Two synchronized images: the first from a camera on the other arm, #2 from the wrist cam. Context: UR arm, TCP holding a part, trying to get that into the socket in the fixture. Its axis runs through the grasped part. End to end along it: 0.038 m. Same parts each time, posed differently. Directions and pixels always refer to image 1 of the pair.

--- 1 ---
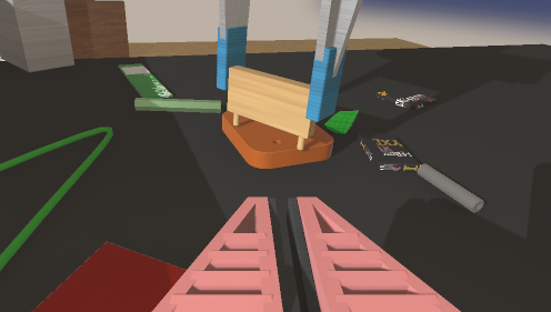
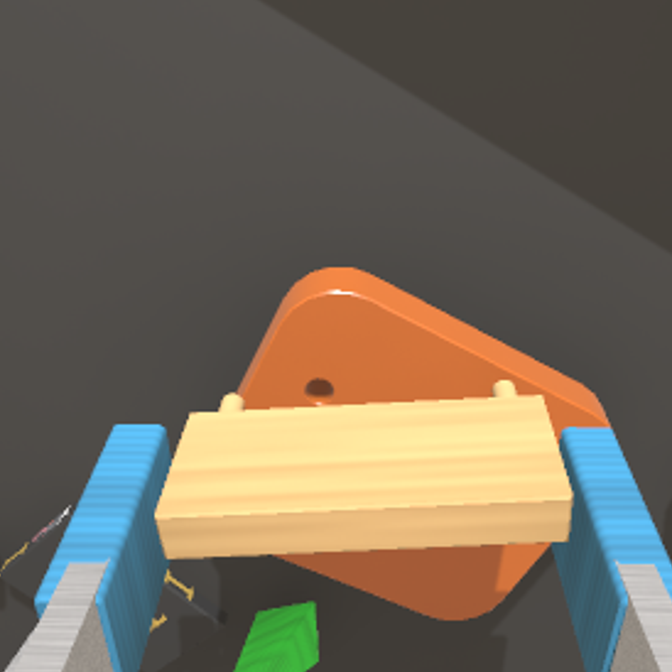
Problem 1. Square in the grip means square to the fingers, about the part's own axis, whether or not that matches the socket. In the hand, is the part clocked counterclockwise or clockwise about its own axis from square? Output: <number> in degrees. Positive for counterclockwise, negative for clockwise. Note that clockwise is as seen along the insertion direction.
4
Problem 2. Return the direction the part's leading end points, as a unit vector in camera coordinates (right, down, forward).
[-0.06, 0.88, 0.47]

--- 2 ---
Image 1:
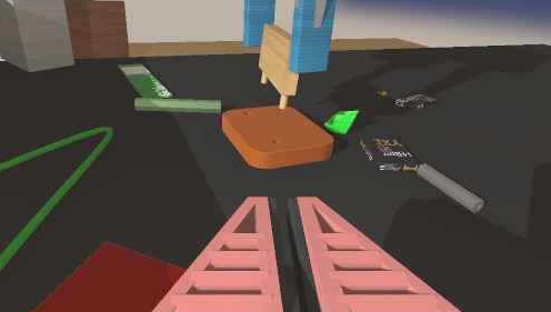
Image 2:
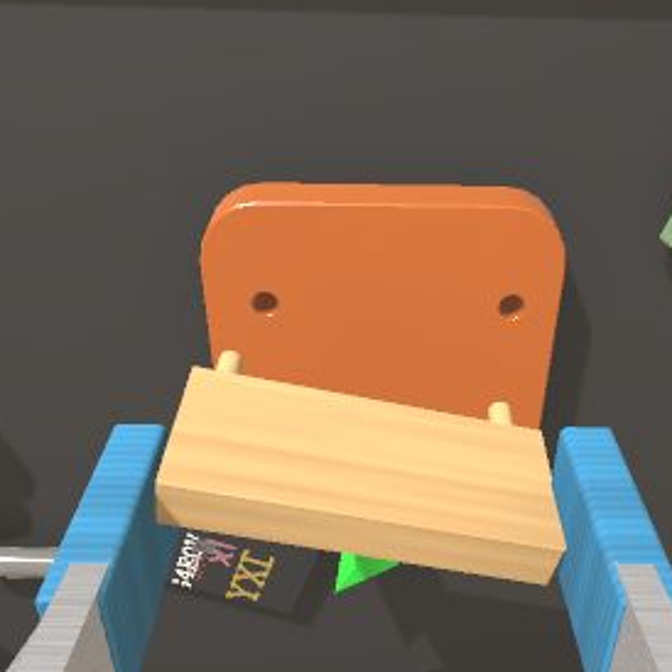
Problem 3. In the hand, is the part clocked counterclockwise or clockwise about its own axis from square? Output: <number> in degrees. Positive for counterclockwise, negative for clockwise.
-11
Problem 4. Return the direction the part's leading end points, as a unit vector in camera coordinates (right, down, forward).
[-0.11, 0.89, 0.45]

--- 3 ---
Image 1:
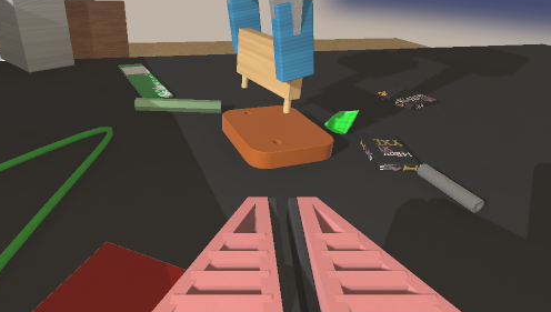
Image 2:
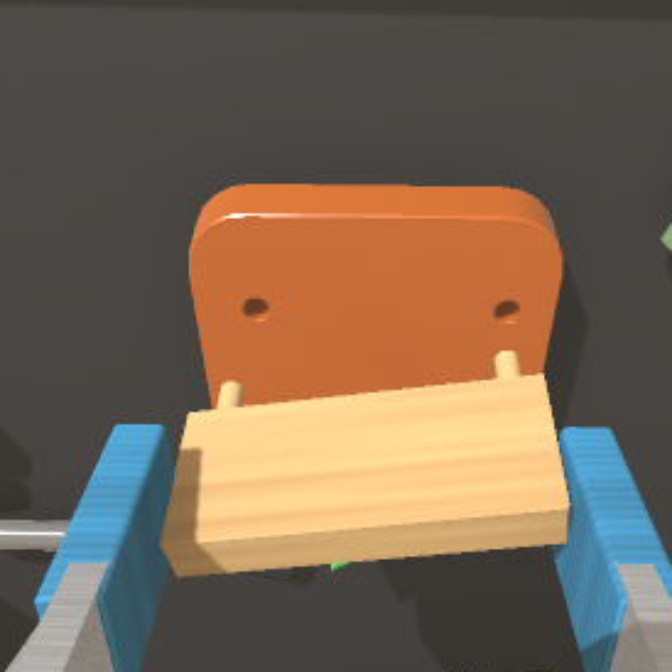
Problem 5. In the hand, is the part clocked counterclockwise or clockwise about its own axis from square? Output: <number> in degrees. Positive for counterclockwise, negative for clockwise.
9
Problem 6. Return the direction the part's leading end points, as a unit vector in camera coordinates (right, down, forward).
[-0.06, 0.88, 0.47]

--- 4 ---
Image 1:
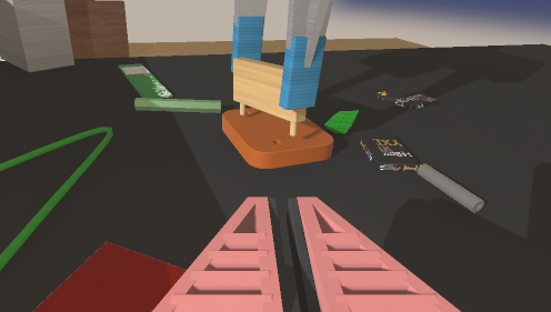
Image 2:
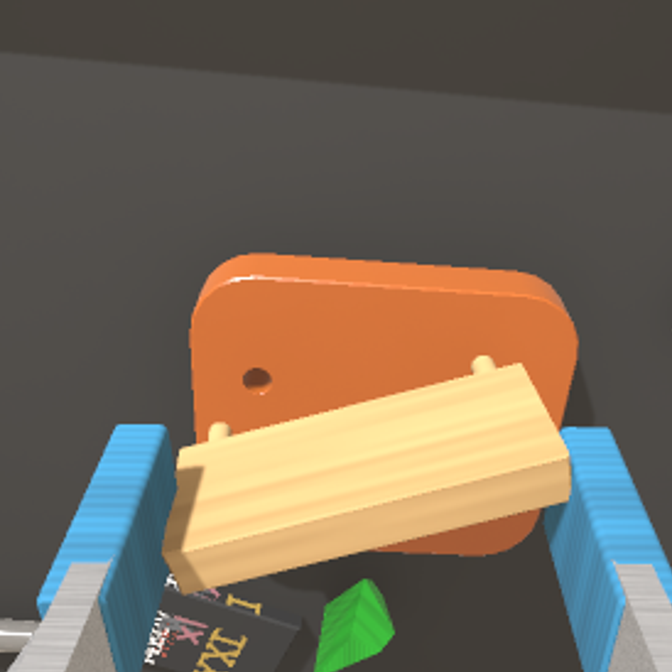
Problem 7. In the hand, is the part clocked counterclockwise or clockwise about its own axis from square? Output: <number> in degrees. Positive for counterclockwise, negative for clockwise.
14
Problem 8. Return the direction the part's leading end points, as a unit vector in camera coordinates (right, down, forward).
[0.00, 0.91, 0.41]

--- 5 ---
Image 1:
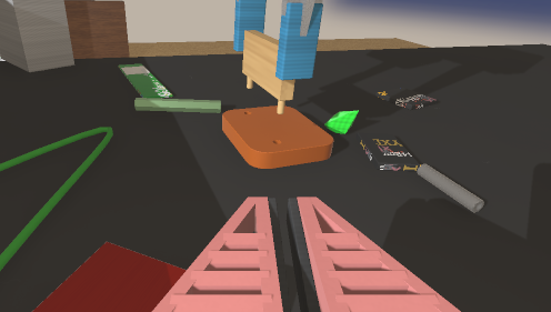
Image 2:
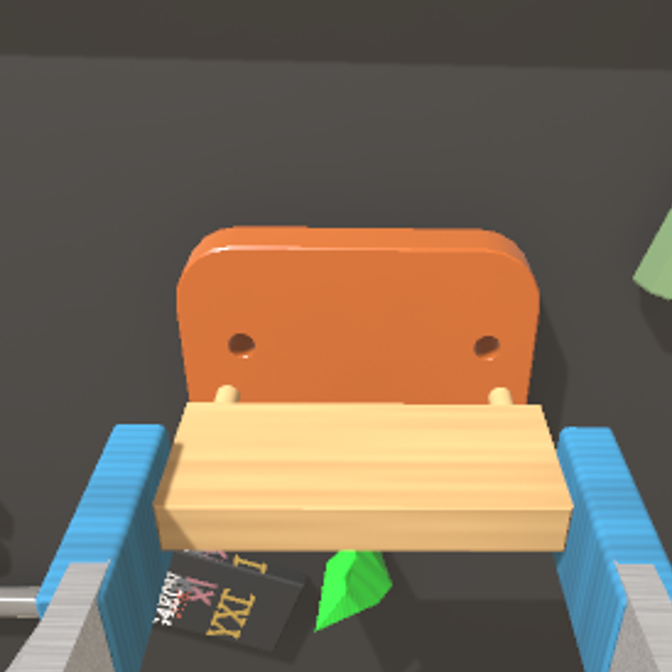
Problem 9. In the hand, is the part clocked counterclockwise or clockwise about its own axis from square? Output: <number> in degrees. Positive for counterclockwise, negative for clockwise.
0
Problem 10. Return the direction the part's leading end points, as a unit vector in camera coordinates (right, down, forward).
[-0.05, 0.89, 0.46]

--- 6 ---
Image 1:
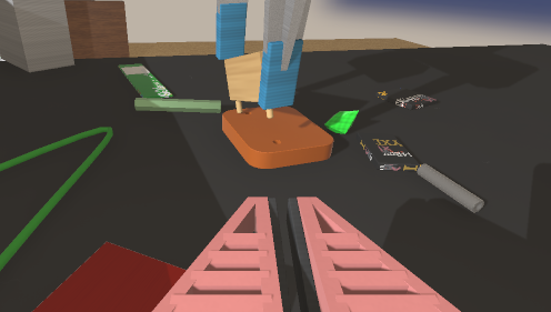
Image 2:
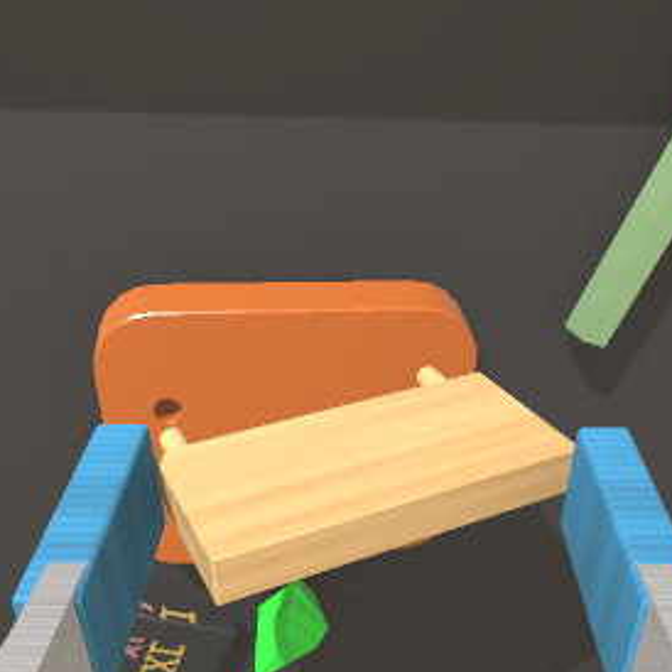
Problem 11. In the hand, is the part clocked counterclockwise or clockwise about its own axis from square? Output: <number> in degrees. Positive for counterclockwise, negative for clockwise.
1
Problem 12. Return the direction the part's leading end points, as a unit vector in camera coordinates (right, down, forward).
[0.14, 0.97, 0.22]
